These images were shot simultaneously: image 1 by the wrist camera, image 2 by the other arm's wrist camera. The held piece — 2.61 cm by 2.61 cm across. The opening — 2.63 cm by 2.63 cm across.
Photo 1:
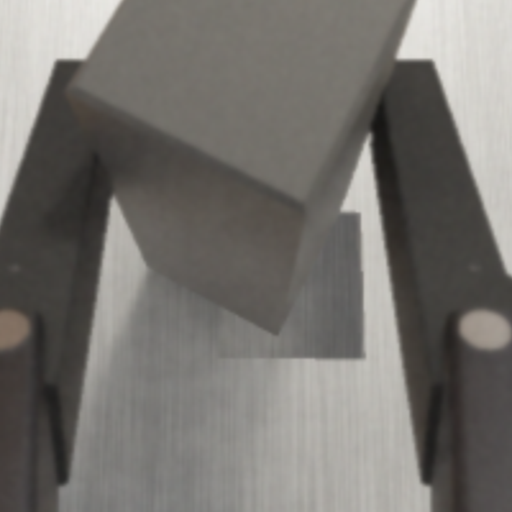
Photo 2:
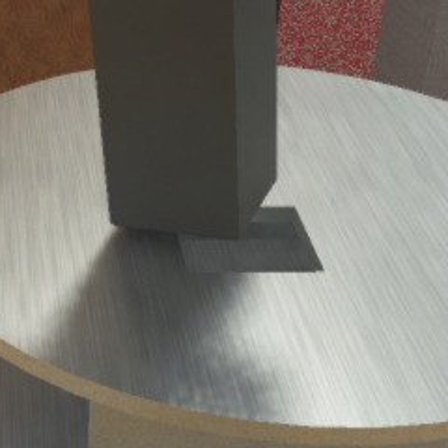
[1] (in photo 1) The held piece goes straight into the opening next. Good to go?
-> No. Tilt the held piece's back end 7° right and 2° toward the bottom of the picture, pivoting on its tip. Twist it 28° counterclockwise, as seen from its back end. Move the held piece 8.8 mm right and 7.7 mm toward the bottom of the picture. Then push it straight in.
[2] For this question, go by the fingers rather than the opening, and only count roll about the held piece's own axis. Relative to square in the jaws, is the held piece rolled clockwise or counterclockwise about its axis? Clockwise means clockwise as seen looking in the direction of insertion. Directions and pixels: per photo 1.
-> clockwise
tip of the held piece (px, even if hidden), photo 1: (245, 236)
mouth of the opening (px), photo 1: (292, 282)
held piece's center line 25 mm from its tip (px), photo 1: (246, 206)
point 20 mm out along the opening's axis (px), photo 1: (311, 268)
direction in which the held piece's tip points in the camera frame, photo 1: [0.00, 0.38, 0.93]
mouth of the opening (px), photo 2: (244, 237)
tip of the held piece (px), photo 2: (195, 205)
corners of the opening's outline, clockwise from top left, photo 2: (169, 206), (295, 206), (325, 272), (188, 272)
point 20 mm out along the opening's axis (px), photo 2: (256, 142)
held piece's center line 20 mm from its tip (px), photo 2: (191, 107)
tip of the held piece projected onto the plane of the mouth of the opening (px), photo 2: (194, 219)
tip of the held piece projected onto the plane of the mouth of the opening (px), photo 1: (243, 239)
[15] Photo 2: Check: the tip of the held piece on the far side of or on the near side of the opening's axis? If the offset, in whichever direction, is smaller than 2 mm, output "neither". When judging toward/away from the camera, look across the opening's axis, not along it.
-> far side
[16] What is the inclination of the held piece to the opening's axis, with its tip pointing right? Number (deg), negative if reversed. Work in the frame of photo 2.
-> +7
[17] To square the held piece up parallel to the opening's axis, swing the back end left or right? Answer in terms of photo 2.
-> right
